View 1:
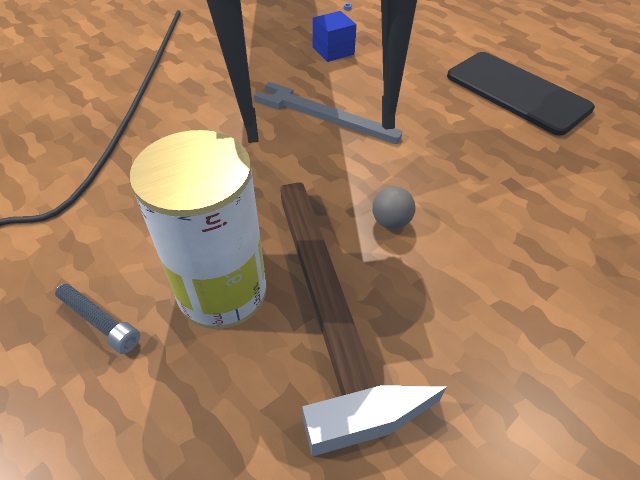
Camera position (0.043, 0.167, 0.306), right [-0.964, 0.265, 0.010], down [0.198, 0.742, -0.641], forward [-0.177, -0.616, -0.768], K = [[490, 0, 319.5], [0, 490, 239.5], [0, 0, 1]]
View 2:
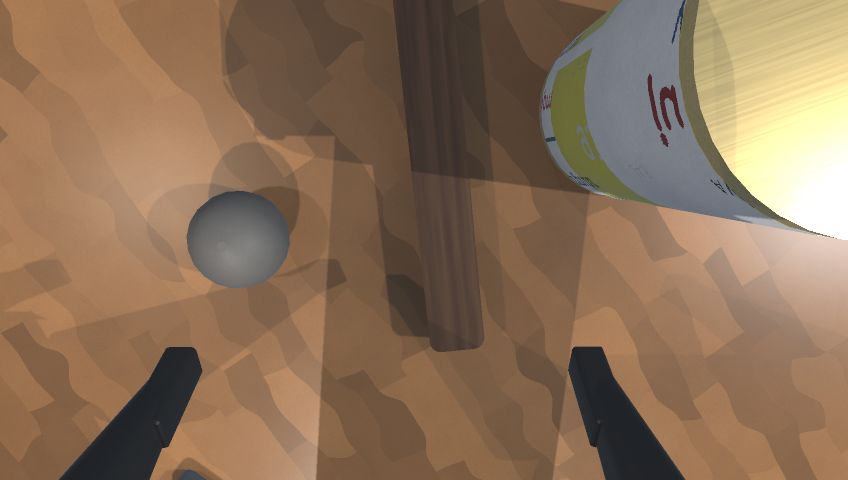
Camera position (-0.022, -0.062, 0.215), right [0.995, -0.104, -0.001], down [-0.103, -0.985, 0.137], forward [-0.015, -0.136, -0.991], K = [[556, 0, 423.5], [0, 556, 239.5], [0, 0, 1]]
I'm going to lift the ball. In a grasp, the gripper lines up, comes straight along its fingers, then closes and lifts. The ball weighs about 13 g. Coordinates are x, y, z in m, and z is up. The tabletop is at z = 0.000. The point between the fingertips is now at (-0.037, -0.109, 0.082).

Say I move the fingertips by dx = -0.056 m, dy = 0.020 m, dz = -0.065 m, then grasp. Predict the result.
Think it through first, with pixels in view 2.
Open fingertips: (109, 259) and (363, 258)
Their height above the table: 0.017 m
Way in: clear.
The fingers overlap it by 0.015 m from their tips.
Width at the pads: 0.032 m
Once gripped, the pads press on it about 20° from head-on.
Weight: about 13 g
Center of mass: (239, 239)
The pads can hold that.
Answer: It's held firmly, and lifts cleanly.

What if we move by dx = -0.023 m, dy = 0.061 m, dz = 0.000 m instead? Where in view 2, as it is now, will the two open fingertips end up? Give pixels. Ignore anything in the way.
(63, 120) and (455, 119)

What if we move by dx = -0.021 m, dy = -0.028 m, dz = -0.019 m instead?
(169, 436) and (487, 436)

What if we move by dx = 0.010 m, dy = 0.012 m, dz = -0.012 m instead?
(249, 295) and (592, 295)

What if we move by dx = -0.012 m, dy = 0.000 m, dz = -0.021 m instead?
(186, 338) and (507, 337)

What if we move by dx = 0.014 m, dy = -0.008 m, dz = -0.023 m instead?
(283, 354) and (599, 353)

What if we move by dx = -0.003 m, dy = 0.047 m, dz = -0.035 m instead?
(210, 169) and (517, 169)
